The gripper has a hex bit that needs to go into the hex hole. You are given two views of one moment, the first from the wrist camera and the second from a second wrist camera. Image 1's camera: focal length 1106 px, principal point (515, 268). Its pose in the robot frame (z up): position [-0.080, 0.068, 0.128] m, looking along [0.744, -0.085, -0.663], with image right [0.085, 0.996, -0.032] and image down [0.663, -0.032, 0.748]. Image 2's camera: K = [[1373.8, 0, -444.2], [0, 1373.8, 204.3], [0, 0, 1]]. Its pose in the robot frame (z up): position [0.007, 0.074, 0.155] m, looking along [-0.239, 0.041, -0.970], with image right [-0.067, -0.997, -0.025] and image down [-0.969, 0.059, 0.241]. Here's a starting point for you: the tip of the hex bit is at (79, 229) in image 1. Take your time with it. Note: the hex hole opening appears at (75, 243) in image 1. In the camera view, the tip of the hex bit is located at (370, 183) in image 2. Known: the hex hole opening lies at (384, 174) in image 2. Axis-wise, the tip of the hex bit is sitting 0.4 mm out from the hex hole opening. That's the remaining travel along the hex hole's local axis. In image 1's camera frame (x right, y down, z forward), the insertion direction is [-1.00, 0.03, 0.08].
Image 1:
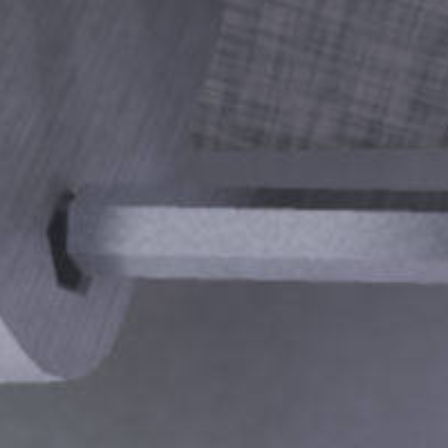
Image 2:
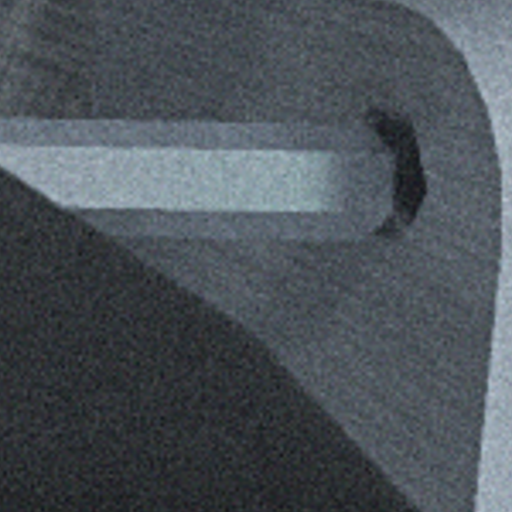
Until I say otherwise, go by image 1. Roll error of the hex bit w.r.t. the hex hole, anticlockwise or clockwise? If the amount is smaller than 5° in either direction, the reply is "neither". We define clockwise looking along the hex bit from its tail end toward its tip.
clockwise
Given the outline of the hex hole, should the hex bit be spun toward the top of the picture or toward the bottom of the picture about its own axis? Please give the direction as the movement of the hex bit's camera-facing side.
down
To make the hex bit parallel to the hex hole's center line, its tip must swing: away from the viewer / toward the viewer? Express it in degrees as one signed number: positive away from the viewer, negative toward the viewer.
3.4
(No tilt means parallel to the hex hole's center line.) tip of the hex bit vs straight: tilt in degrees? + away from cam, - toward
-3.4°
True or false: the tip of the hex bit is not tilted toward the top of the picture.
False
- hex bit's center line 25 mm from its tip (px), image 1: (377, 235)
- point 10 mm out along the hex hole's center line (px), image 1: (191, 239)
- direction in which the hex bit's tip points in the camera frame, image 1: [-1.00, -0.02, 0.02]
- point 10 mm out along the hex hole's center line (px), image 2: (228, 183)
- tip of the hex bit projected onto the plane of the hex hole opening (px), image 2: (376, 182)
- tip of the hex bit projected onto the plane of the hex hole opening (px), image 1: (74, 230)
